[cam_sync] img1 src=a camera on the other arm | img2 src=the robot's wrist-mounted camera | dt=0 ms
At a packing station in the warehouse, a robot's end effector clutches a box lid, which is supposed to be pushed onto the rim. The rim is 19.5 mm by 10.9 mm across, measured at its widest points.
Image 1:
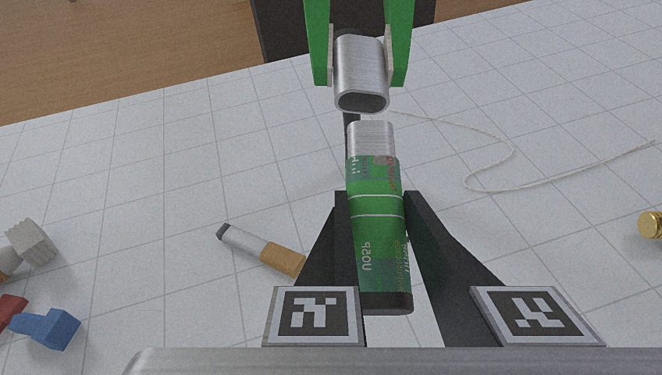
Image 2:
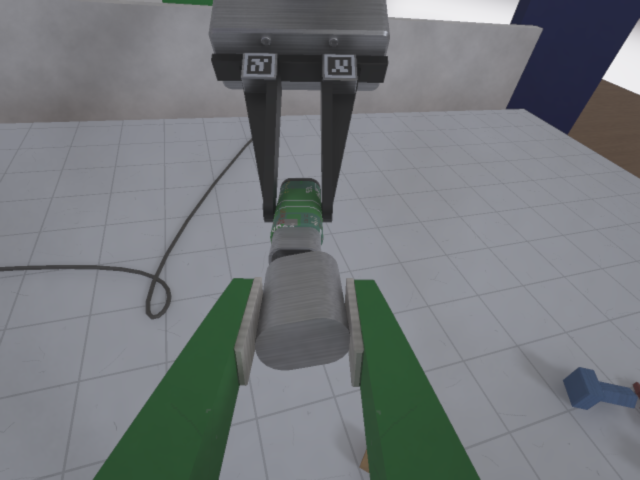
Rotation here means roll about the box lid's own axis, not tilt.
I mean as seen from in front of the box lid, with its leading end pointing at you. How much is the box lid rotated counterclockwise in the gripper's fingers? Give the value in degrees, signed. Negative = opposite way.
-11.2
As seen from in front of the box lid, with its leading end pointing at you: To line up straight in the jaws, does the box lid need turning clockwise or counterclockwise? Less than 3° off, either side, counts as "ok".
Counterclockwise
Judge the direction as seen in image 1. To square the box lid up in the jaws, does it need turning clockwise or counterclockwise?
Counterclockwise
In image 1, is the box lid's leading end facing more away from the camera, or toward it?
Toward
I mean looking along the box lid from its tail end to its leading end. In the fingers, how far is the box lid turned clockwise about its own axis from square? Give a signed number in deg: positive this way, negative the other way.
-11.2
